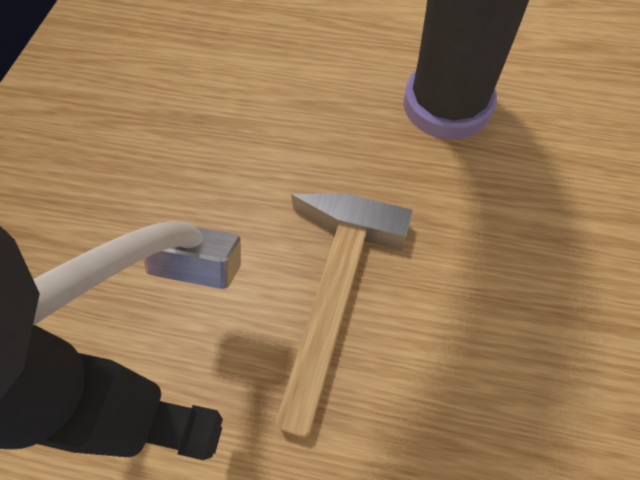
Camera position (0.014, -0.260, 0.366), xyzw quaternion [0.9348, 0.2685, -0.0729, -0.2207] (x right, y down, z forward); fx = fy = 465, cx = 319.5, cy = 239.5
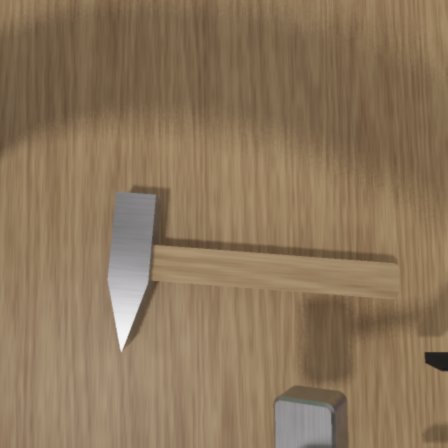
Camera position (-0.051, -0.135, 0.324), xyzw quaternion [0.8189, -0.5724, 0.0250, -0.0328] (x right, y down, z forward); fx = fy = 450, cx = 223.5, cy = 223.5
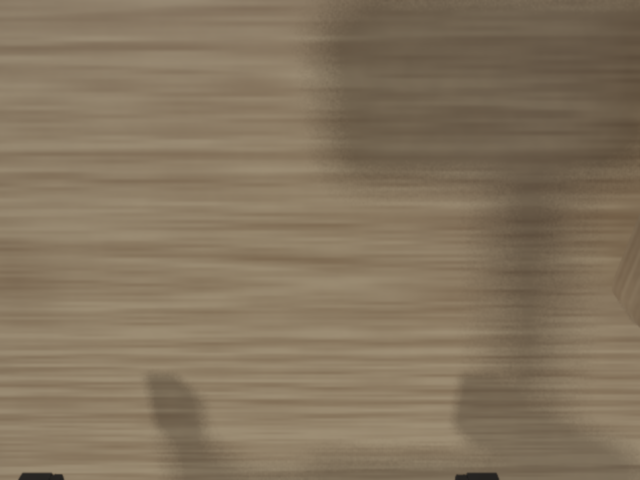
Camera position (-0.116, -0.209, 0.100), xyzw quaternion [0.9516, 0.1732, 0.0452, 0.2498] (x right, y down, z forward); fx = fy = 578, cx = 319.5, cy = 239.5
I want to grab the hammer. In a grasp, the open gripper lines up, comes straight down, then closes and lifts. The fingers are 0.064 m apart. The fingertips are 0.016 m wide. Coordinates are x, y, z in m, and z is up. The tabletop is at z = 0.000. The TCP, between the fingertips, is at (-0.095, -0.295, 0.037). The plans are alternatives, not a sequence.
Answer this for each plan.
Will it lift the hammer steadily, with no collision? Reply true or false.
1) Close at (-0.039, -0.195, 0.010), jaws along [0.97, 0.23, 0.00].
false
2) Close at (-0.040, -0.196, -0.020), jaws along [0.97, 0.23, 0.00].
false
